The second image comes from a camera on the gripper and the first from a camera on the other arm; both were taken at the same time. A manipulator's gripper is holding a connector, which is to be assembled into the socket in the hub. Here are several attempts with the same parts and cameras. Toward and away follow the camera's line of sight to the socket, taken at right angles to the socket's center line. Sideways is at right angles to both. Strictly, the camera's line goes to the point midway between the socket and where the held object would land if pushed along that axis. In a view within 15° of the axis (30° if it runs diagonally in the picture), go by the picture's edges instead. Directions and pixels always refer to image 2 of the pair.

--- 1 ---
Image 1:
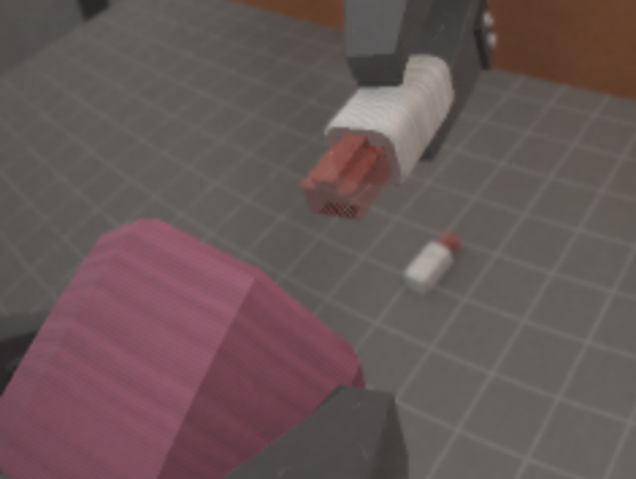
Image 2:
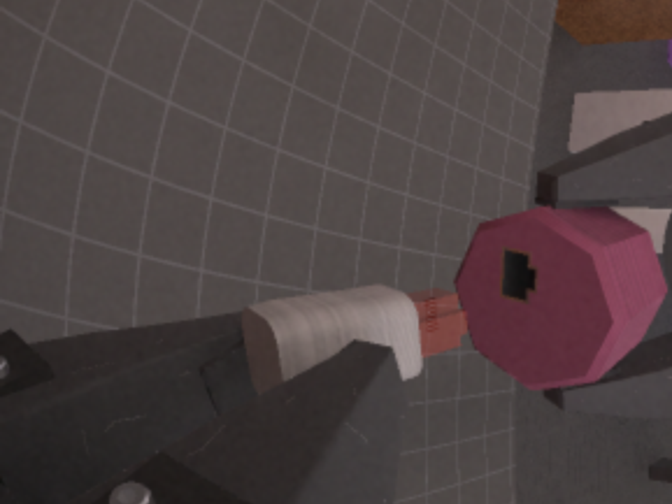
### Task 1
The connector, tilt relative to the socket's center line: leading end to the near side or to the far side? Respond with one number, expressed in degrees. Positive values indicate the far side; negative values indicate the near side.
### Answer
-9

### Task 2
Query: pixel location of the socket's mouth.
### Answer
(515, 275)

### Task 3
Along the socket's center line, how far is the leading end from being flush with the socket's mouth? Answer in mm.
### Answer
29 mm

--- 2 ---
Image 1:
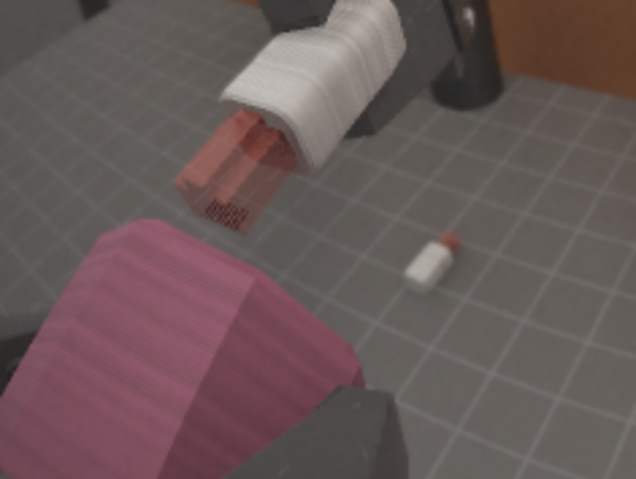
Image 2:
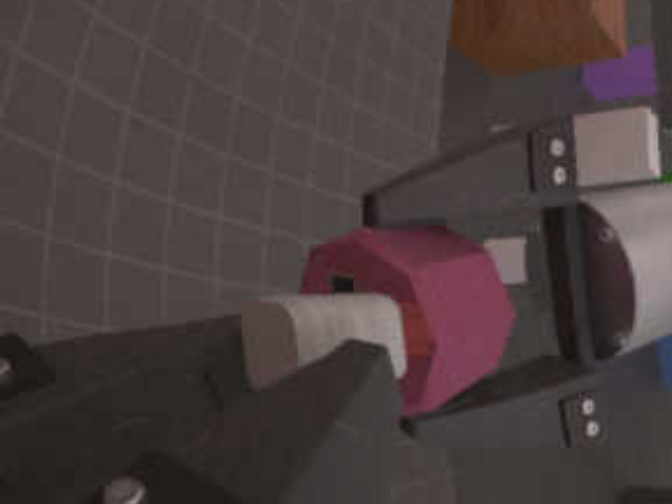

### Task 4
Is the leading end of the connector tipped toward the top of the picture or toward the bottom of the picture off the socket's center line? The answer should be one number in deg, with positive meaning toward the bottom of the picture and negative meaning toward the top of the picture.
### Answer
6

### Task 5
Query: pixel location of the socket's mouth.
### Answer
(344, 301)

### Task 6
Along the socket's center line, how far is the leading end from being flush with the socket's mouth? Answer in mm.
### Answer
5 mm

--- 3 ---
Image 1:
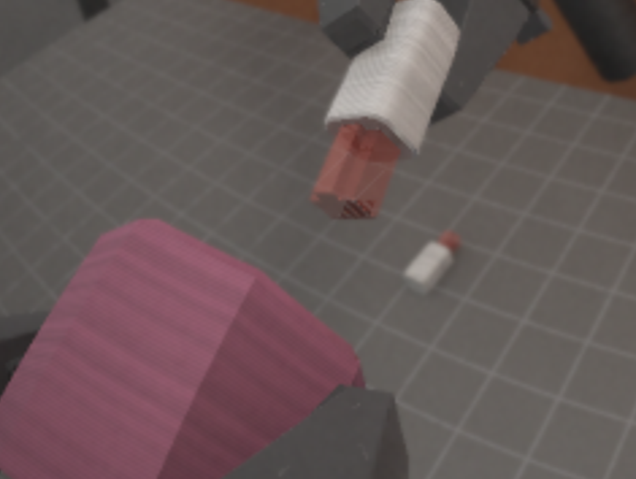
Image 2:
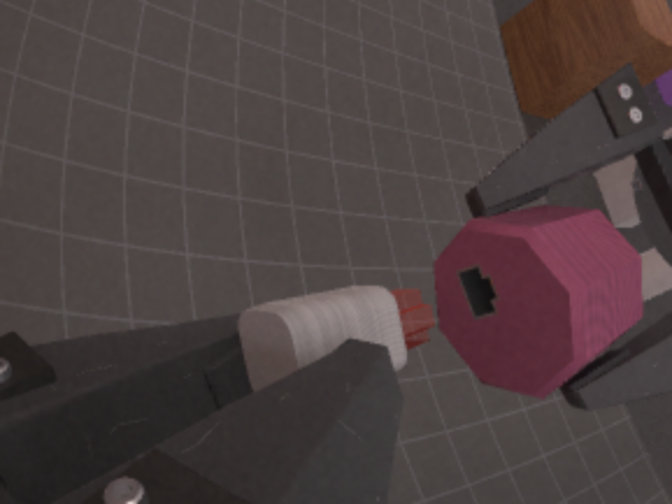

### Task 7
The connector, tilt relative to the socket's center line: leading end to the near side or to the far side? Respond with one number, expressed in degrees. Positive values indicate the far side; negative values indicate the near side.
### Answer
11

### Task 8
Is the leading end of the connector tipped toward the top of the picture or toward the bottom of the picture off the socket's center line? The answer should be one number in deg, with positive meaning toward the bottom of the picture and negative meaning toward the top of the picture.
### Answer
0

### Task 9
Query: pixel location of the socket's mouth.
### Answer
(476, 292)

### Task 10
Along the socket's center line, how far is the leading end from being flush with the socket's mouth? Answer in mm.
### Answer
27 mm

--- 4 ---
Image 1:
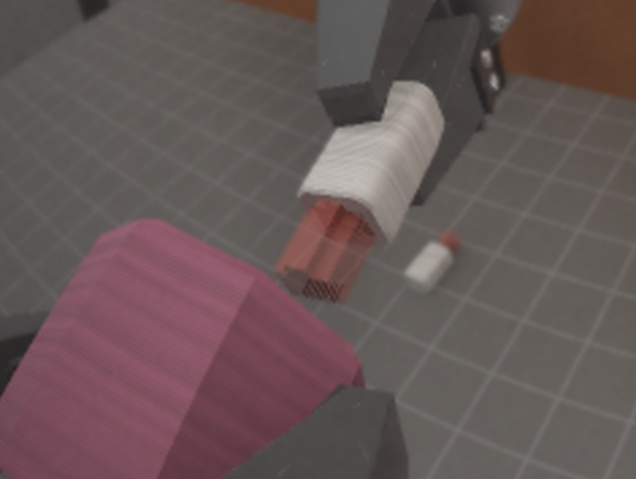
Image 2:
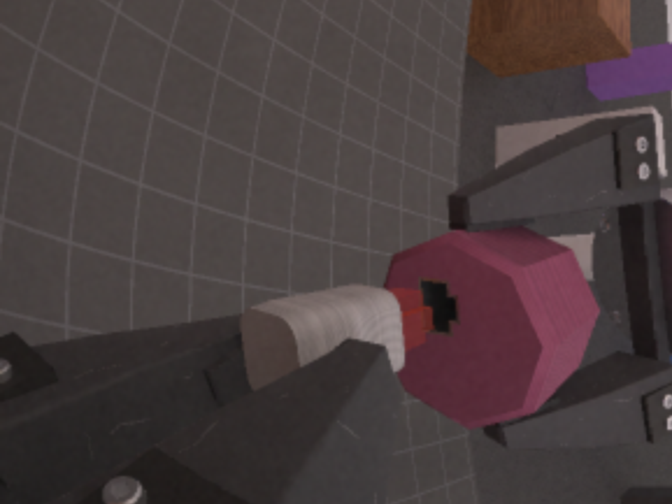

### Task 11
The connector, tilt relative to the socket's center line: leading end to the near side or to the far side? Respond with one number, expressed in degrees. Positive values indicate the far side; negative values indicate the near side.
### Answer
0

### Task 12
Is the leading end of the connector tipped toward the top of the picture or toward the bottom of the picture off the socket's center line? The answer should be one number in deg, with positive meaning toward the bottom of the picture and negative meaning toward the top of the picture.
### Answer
0

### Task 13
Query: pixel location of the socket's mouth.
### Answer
(435, 306)

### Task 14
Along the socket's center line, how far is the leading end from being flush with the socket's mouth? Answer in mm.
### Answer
11 mm
